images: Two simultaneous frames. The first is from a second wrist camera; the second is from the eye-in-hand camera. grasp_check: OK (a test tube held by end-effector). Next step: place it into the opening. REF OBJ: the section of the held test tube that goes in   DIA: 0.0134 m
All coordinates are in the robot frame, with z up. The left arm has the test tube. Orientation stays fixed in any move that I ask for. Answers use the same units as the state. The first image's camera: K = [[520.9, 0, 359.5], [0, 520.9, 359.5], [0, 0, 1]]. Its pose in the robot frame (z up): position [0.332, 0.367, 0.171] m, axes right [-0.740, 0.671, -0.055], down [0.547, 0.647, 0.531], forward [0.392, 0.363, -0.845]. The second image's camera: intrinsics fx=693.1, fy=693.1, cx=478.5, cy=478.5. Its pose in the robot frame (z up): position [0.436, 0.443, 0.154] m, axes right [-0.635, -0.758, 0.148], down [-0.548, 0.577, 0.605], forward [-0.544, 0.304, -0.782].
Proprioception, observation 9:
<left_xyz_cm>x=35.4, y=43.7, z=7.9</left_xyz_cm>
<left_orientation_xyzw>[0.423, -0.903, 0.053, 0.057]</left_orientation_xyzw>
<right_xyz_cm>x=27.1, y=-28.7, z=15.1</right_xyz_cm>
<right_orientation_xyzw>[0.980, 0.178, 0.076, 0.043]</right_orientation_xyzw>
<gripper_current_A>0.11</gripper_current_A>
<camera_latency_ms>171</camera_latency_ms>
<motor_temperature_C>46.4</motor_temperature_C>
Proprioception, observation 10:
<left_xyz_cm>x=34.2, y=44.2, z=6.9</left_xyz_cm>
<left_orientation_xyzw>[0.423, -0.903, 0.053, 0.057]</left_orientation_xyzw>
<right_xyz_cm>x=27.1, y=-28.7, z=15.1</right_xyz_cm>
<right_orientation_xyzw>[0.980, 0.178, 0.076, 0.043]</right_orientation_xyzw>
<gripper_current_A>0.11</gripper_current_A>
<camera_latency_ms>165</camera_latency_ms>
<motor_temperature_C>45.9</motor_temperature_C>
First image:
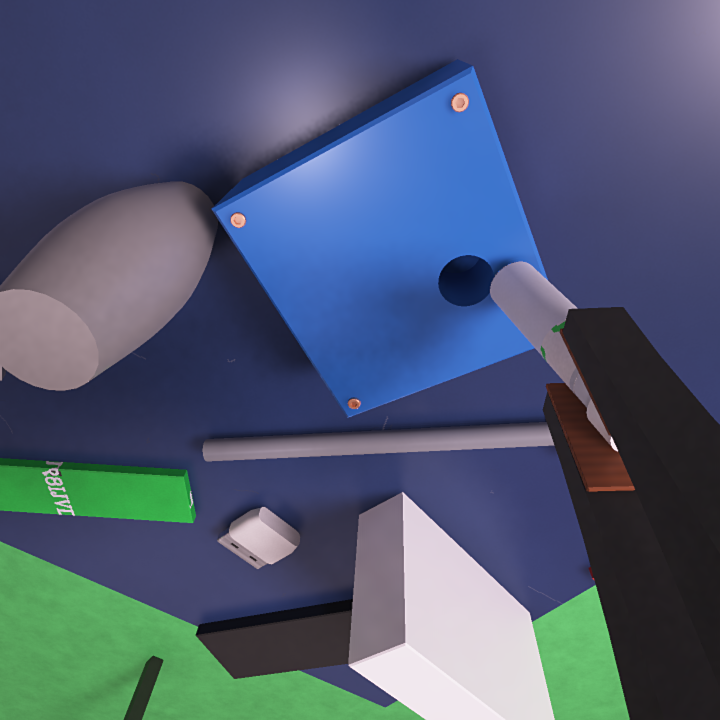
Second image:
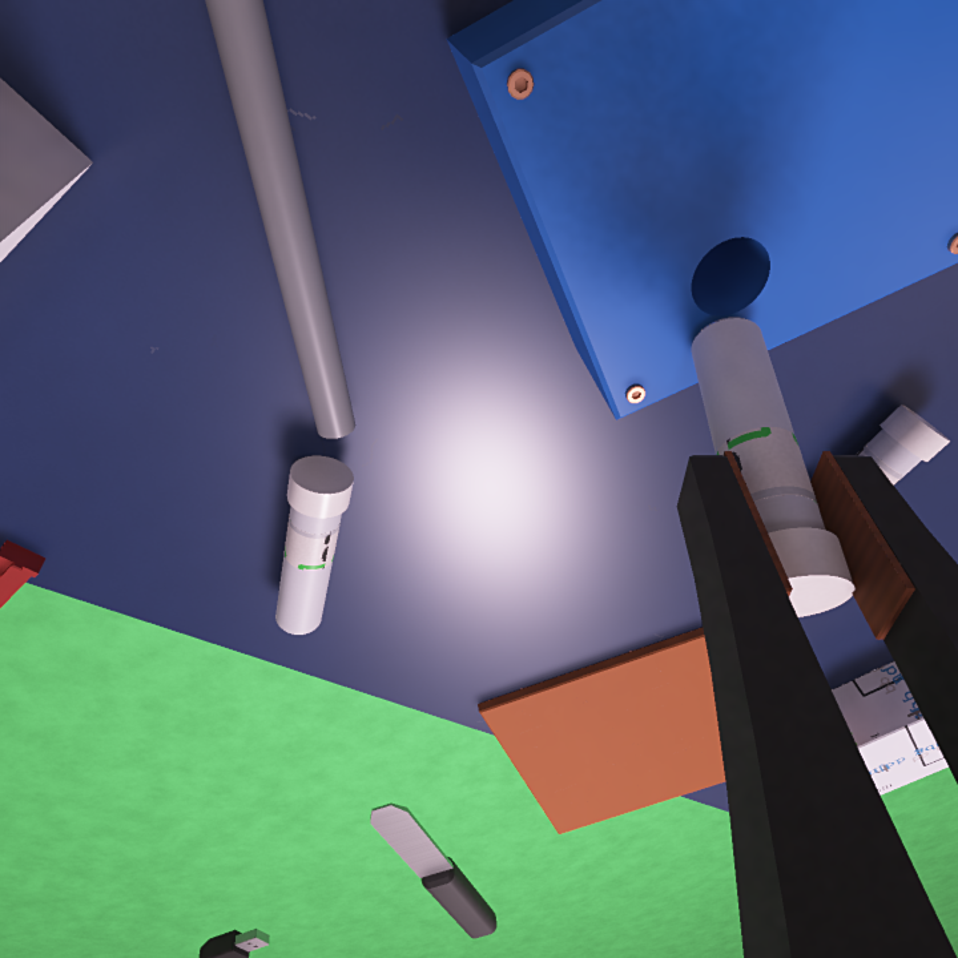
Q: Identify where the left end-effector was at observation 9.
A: x=35.4, y=43.7, z=7.9
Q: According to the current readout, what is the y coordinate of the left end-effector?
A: 44.2 cm
